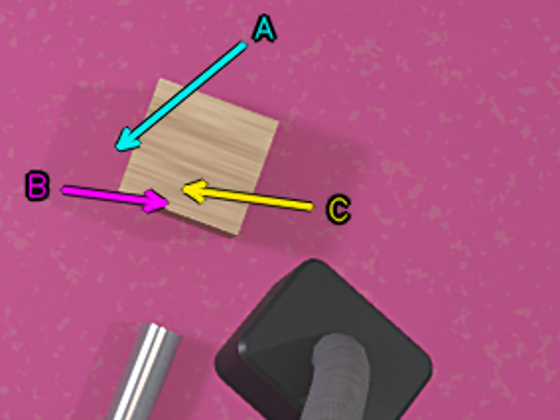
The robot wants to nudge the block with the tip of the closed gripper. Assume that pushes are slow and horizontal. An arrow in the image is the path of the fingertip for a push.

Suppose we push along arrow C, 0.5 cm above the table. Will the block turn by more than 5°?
Yes.
